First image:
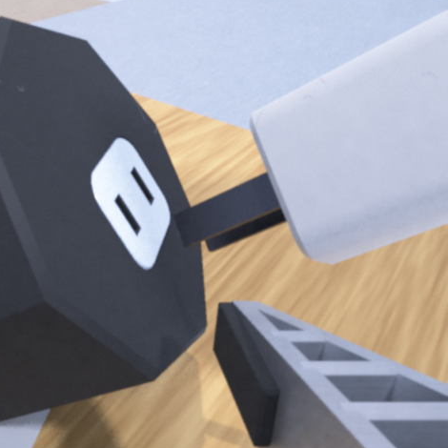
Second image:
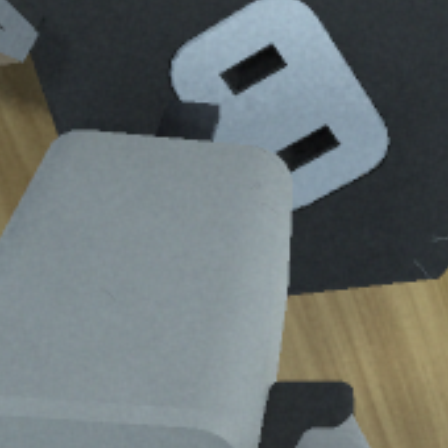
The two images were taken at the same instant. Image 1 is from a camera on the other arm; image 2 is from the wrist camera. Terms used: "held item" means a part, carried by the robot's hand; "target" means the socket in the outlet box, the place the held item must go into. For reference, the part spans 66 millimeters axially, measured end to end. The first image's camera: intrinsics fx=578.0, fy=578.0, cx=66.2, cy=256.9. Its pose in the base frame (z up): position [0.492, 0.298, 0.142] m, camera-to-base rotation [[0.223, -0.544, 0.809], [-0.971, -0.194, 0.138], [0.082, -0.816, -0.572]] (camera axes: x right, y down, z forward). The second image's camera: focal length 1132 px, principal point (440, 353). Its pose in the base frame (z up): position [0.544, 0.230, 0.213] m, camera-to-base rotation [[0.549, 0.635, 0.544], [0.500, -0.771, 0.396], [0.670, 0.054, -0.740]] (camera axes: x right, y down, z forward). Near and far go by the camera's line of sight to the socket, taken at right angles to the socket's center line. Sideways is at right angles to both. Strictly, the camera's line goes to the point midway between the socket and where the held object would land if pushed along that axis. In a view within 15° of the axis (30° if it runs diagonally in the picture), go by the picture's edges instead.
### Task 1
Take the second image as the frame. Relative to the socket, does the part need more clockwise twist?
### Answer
No.
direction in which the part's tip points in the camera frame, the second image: [-0.04, -0.59, 0.81]
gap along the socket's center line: 7.2 mm
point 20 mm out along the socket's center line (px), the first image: (229, 155)

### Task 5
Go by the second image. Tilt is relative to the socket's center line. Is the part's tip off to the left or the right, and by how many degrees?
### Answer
The left, 1.9°

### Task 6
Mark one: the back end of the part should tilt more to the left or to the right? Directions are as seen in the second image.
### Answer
left
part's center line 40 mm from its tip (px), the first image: (420, 135)

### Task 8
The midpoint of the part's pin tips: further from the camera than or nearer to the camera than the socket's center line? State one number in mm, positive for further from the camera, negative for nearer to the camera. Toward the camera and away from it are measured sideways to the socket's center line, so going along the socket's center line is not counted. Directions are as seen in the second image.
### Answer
6.4

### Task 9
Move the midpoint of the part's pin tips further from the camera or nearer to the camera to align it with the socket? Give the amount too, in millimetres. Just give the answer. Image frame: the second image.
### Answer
nearer, 6.4 mm

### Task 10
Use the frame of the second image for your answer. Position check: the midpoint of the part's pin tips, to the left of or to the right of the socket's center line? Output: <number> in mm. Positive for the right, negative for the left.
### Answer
-8.6

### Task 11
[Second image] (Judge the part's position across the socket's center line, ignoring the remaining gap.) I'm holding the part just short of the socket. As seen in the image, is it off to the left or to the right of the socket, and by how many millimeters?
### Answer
To the left, 8.6 mm
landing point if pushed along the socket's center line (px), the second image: (204, 129)

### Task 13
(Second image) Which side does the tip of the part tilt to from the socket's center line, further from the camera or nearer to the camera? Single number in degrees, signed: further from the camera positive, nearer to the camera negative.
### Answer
-0.6
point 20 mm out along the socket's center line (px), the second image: (263, 177)
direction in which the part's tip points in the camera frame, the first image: [-0.77, 0.37, 0.52]
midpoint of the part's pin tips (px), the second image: (195, 153)
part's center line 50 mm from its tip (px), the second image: (121, 394)
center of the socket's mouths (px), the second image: (281, 110)
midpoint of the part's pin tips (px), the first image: (191, 235)
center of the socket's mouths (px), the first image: (135, 199)
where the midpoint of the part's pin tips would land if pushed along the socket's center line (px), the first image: (159, 248)
